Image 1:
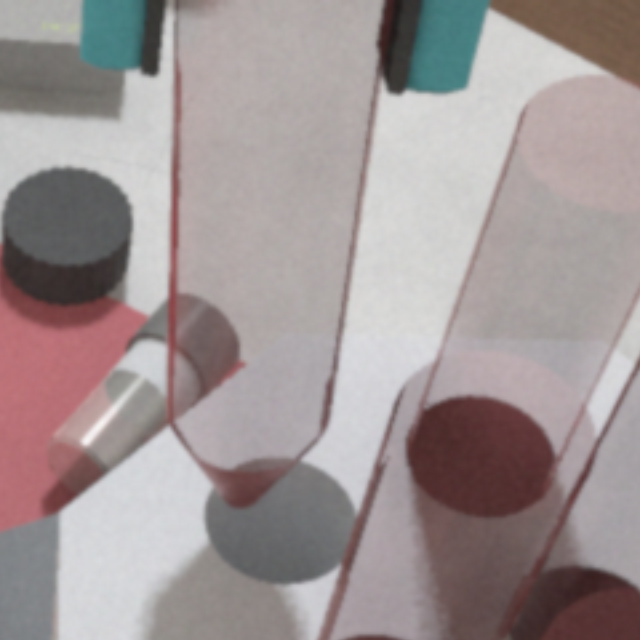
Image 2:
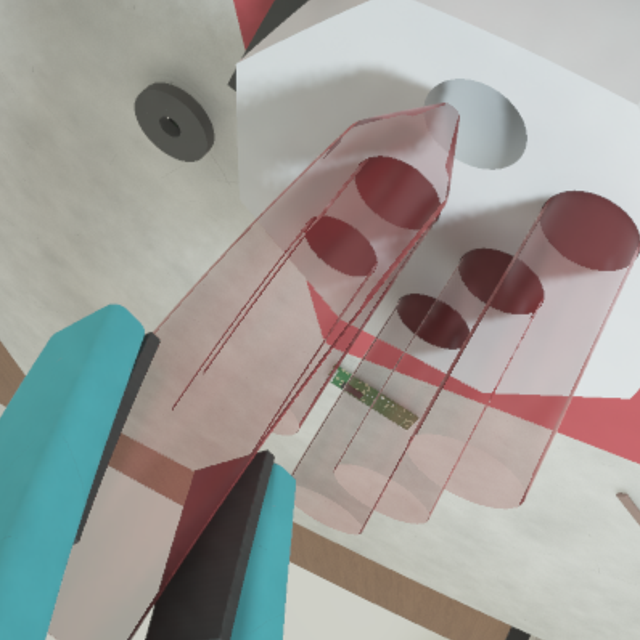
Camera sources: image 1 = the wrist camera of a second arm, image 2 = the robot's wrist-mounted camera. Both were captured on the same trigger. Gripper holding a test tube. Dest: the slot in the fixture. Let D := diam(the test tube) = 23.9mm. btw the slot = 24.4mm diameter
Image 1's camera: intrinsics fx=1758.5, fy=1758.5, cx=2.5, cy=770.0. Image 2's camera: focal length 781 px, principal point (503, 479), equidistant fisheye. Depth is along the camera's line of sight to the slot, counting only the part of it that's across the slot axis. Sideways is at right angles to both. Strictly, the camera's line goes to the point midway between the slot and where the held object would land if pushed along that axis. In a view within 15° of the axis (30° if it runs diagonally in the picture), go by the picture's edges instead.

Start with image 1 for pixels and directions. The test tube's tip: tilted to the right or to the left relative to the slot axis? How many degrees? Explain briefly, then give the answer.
Tip at (240, 493)
50 mm back along its center line: (260, 264)
If it were straight, that would be at (290, 268)
The difference has a component of 29.6 px to the left
At about 7.72 px/mm, that's 29.6 / 7.72 = 3.8 mm
Its tail end leans asin(3.8 / 50) = 4° that way, so its tip points to the right
Answer: Right, 4°
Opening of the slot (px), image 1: (280, 519)
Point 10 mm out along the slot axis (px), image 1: (290, 482)
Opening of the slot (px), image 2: (474, 125)
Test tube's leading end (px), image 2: (446, 115)
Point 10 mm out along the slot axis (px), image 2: (453, 152)
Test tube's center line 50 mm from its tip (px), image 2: (307, 266)
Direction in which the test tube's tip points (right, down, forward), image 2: [0.42, -0.78, 0.47]
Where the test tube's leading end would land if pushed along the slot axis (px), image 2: (460, 99)
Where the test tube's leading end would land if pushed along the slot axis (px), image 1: (235, 516)
